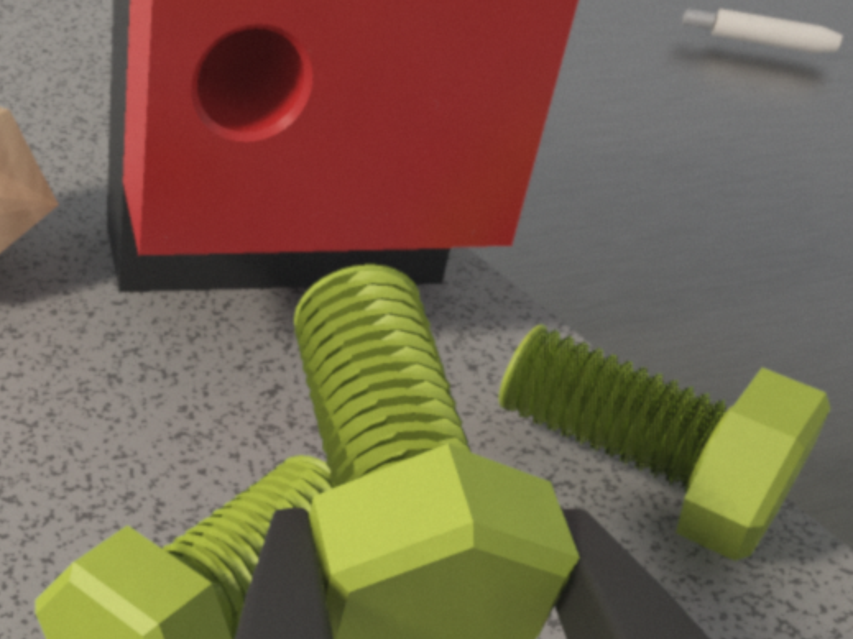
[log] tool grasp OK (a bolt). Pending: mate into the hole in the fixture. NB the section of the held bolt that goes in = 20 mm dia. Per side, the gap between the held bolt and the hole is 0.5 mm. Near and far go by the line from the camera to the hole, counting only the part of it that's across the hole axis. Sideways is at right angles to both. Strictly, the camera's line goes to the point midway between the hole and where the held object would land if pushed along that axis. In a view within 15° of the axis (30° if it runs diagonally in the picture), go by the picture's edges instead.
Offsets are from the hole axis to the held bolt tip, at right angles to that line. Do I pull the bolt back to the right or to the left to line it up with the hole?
left
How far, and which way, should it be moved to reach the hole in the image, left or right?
1.2 mm left
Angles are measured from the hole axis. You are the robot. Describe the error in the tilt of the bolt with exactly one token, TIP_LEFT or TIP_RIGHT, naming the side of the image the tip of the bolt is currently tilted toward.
TIP_RIGHT
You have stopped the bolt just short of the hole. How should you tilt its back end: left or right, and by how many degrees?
Right, 5°
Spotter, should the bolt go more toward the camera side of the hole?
Yes
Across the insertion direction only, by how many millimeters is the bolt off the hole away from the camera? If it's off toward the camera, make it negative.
+5.9 mm
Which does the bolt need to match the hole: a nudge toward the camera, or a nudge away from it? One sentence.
It needs a nudge toward the camera.
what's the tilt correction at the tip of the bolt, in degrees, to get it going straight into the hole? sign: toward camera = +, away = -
-8°
